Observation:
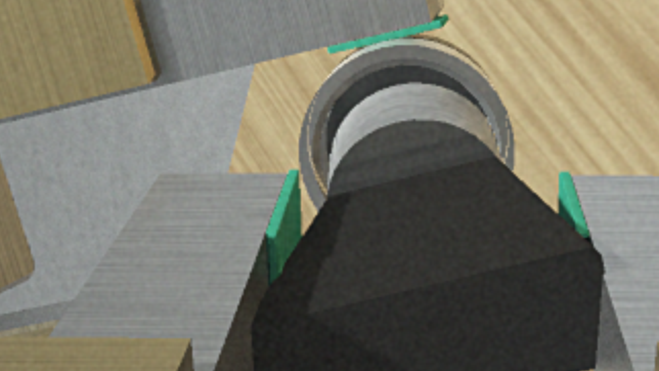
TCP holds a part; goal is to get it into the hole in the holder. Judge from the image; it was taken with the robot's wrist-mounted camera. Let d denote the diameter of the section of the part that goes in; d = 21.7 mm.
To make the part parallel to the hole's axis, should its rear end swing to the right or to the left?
Left
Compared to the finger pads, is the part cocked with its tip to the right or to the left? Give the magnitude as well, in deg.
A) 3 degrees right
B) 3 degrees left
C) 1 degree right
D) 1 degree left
B
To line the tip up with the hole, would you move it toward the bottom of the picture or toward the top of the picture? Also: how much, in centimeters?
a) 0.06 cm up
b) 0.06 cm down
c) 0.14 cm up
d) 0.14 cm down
d
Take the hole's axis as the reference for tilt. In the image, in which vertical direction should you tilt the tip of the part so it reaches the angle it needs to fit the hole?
Down
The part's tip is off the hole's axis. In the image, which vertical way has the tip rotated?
Up
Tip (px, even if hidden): (415, 160)
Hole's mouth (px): (406, 153)
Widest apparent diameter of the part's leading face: 159 px
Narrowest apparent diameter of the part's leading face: 146 px
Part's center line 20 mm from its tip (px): (421, 230)
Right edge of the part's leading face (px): (494, 159)
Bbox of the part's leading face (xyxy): [335, 85, 494, 231]
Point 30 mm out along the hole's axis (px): (402, 202)
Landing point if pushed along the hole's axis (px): (415, 143)
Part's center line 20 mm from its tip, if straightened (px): (413, 195)
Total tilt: 12 degrees
